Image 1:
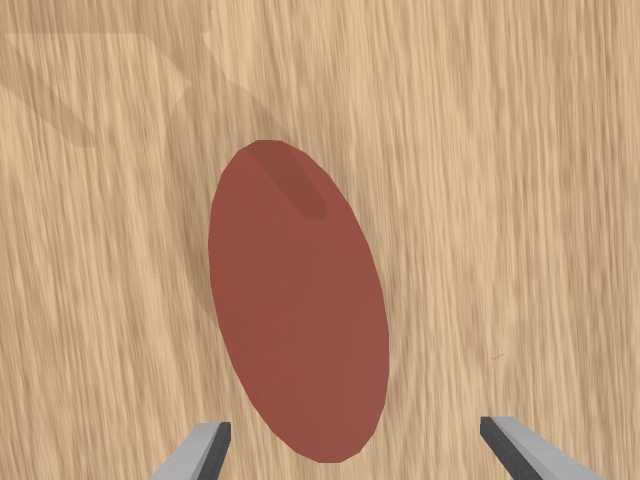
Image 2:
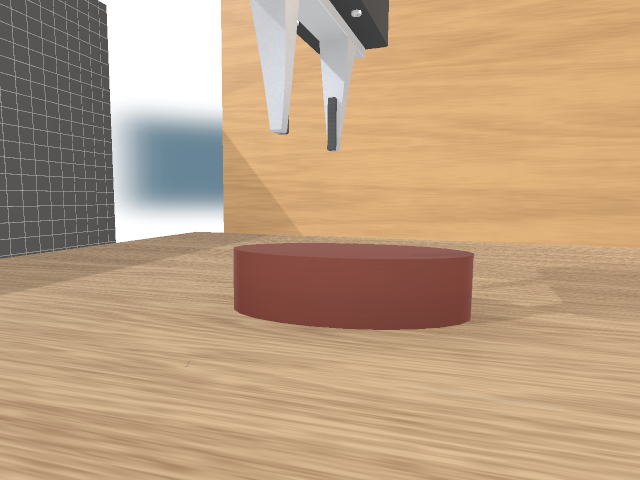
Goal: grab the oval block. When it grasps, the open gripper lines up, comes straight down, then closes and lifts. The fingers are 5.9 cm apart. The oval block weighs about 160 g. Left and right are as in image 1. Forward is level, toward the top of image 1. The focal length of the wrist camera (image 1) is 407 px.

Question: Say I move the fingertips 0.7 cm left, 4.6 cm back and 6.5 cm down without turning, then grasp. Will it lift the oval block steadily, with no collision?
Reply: No
